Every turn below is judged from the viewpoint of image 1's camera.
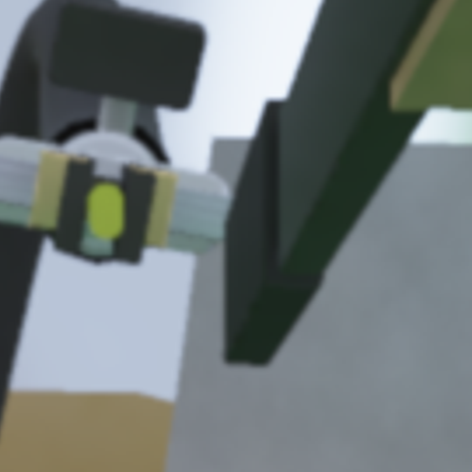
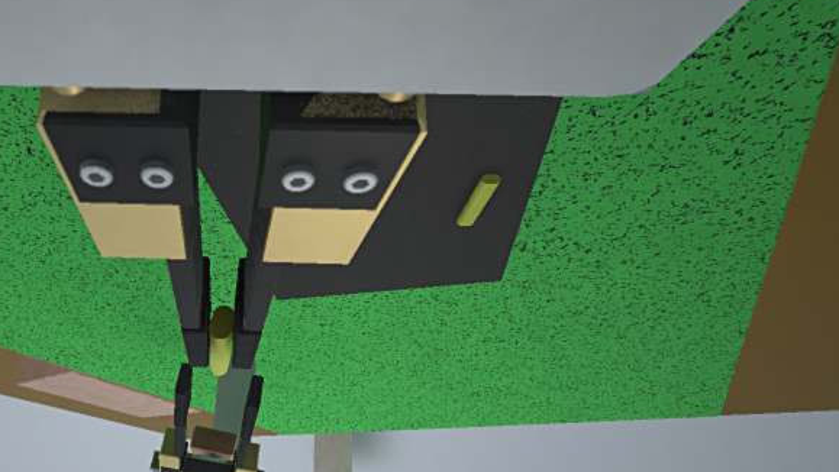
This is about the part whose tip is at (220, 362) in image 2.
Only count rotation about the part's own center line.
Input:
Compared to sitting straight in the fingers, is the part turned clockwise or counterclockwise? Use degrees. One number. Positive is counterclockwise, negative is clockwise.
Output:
12
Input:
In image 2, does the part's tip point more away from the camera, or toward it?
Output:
away
